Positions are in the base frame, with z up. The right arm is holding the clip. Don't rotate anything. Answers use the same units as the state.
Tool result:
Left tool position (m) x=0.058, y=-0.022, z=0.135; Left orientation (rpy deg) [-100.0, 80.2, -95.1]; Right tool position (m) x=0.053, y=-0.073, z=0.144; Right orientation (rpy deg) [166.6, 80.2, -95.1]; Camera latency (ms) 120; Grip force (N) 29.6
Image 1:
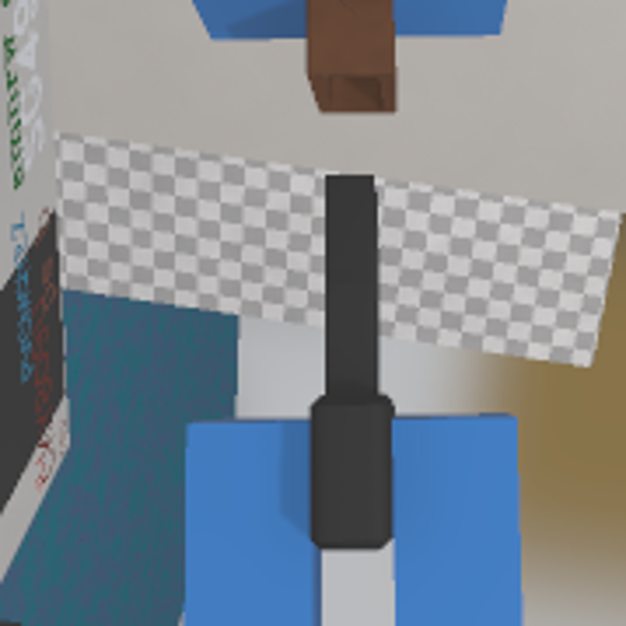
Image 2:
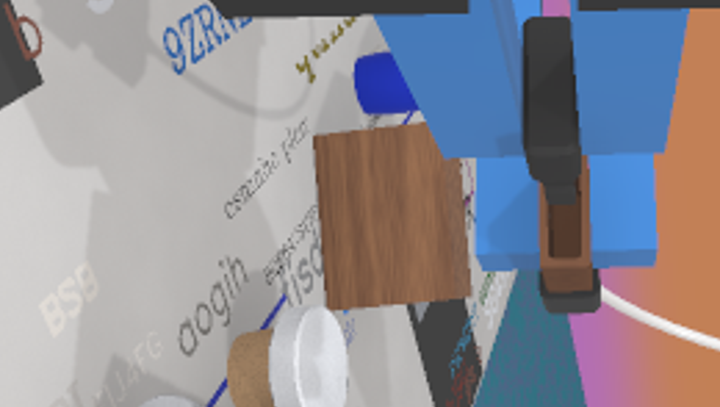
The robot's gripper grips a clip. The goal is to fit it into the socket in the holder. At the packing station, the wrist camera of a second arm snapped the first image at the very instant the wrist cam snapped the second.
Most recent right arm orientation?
[166.6, 80.2, -95.1]

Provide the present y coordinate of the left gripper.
-0.022
